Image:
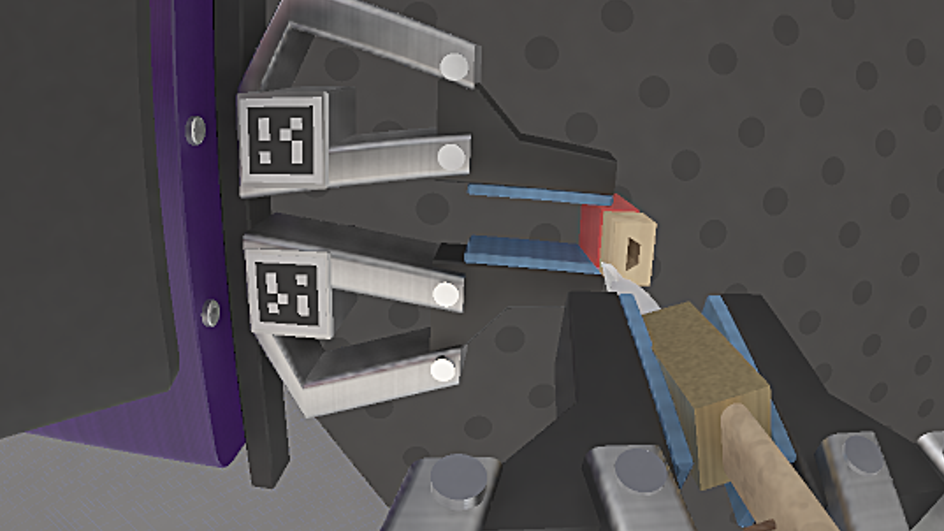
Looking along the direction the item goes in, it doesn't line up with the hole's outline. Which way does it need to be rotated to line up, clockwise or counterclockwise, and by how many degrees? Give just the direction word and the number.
clockwise 16

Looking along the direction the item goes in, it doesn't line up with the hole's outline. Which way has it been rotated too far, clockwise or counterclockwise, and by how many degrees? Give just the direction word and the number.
counterclockwise 16

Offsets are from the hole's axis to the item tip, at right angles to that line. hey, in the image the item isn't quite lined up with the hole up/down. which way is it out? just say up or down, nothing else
down

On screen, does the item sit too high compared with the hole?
No

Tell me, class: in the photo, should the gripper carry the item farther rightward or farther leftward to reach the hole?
It should carry it farther rightward.

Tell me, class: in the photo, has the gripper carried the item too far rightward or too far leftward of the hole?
It has carried it too far leftward.

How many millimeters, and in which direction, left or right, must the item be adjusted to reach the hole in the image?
4.2 mm, right
